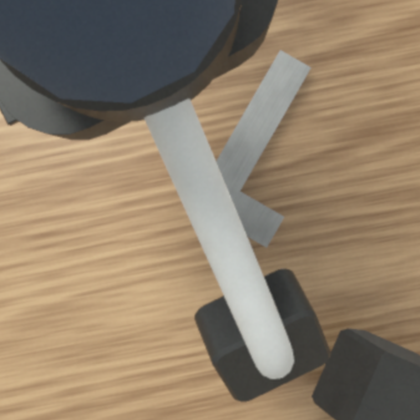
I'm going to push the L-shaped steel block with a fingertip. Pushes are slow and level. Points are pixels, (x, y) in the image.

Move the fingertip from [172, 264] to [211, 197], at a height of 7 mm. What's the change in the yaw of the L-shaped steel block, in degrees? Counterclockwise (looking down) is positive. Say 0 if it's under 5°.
0
